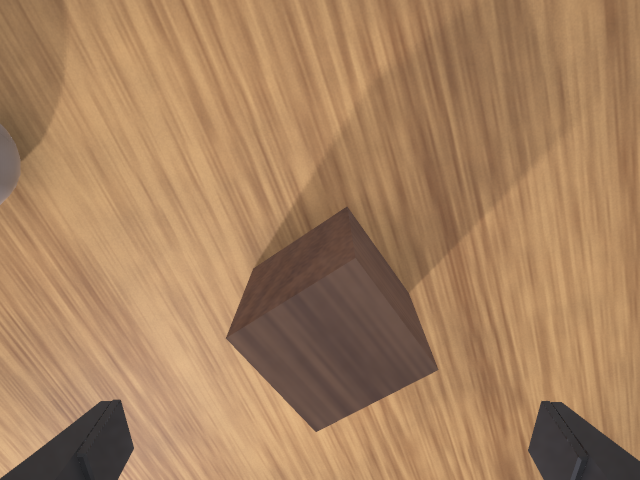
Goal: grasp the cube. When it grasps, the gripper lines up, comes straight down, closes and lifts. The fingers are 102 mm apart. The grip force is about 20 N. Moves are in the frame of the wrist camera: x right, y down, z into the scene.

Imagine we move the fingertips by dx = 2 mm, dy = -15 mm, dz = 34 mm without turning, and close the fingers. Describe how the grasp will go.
It's held firmly, and lifts cleanly.

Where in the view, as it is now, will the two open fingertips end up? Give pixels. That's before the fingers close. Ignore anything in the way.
(183, 331) and (481, 331)

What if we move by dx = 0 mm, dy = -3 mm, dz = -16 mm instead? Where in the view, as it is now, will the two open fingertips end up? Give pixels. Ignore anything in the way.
(90, 445) and (576, 448)

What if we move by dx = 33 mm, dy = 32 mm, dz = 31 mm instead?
(272, 475) and (580, 477)

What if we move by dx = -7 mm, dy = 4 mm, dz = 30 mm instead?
(150, 392) and (460, 392)
